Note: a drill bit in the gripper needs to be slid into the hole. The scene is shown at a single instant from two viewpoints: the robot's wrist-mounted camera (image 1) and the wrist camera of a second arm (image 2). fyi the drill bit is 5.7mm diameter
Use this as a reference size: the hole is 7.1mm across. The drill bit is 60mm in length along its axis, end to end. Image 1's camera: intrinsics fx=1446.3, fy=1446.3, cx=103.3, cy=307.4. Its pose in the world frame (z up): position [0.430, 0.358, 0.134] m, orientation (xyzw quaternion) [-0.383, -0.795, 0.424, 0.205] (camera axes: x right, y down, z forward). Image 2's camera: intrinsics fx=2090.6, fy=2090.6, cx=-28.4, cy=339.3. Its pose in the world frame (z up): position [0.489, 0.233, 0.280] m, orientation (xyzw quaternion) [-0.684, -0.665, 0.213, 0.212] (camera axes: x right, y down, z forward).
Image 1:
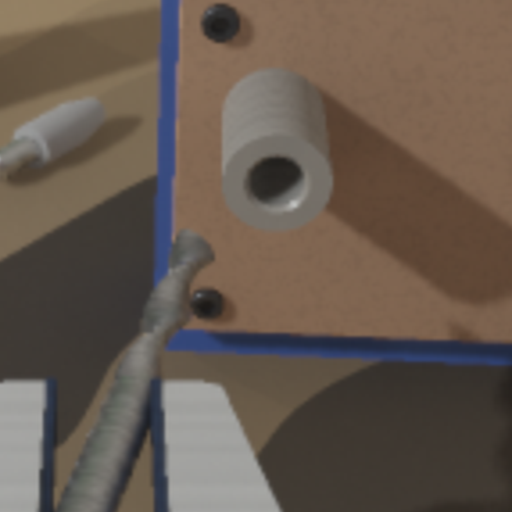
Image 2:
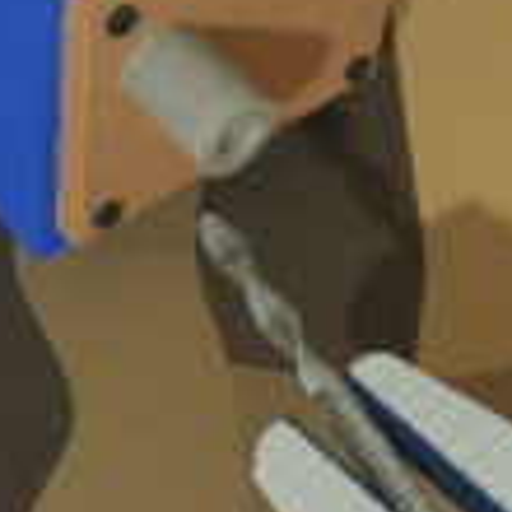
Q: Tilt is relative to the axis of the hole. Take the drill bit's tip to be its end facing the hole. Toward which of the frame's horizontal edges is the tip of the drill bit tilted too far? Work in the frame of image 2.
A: Toward the top edge

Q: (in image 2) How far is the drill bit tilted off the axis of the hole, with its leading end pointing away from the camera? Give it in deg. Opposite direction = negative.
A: 6

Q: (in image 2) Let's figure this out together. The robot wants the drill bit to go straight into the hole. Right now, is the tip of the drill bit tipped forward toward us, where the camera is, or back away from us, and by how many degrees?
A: Back away from us, 6 degrees.

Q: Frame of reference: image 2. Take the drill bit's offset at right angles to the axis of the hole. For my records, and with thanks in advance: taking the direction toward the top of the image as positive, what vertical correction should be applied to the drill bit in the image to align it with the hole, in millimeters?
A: +11.4 mm

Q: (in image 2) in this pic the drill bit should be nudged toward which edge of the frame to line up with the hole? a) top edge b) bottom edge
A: a
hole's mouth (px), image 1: (277, 184)
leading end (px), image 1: (197, 244)
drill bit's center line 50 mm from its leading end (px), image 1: (93, 494)
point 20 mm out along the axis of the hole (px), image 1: (281, 268)
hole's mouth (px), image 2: (239, 140)
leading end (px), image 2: (209, 221)
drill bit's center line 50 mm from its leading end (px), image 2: (392, 484)
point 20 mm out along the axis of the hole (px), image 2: (330, 226)
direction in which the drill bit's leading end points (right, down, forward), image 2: [-0.43, -0.73, 0.53]
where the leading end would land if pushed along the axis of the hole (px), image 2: (184, 195)
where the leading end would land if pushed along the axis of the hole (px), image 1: (197, 220)
